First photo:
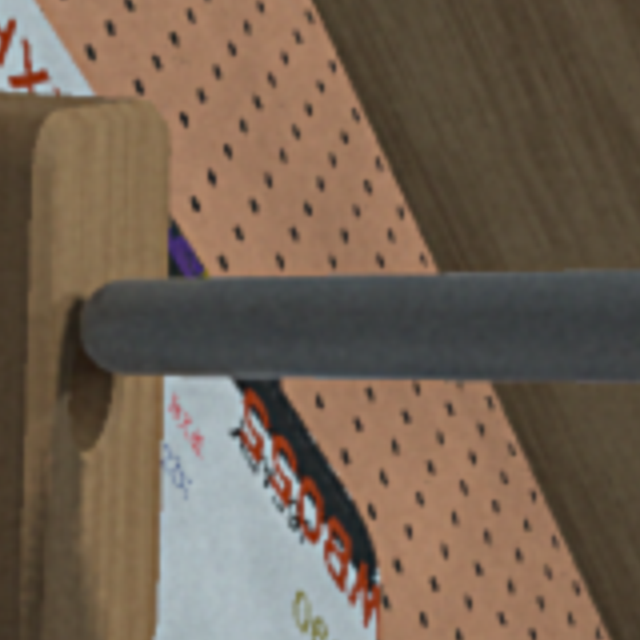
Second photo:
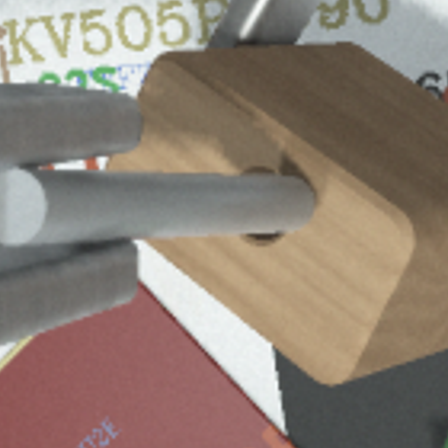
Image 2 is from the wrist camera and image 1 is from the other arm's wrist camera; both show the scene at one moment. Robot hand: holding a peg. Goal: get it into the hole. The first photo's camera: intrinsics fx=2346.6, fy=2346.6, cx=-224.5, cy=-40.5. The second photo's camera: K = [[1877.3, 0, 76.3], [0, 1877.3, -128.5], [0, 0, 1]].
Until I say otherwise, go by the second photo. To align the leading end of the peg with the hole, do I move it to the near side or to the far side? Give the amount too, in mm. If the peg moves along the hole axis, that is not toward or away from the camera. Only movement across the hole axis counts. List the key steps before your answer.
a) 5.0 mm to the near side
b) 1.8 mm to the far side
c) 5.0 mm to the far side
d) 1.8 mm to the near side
The second photo: tip at (296, 203), hole at (257, 203)
The first photo: tip at (88, 327), hole at (97, 389)
Let g be the gap along the axis, d the offset away from the second photo's camera, and s the offset downward in the second photo
s ≈ 0.6 mm
In the second photo it looks -3.9 mm out along the axis: 0.56 g + 0.83 d = -3.9
In the first photo it looks -0.9 mm out along the axis: 0.93 g + 0.3 d + 0.23 s = -0.9
Solving: g = 0.5 mm, d = -5.0 mm
Answer: c
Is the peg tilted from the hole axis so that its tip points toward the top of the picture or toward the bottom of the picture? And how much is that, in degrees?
3° down
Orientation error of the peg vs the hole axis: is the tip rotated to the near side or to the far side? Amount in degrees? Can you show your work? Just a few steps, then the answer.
If it were straight, the peg would be seen about 33° from end-on
It's seen about 20° from end-on
Its tail end leans 33 - 20 = 13° to the near side, so its tip points to the far side
Answer: 13° to the far side
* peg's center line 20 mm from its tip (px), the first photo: (399, 326)
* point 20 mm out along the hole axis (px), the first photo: (429, 431)
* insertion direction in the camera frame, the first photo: [-0.86, -0.03, 0.51]
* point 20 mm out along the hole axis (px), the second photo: (143, 222)
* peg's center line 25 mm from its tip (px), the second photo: (201, 204)
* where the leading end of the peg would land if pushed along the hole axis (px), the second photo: (298, 203)
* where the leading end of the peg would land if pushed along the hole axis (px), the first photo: (81, 326)
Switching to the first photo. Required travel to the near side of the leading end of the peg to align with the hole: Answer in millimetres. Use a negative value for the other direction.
-3.5
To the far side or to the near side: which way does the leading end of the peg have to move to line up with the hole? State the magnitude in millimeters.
3.5 mm to the far side
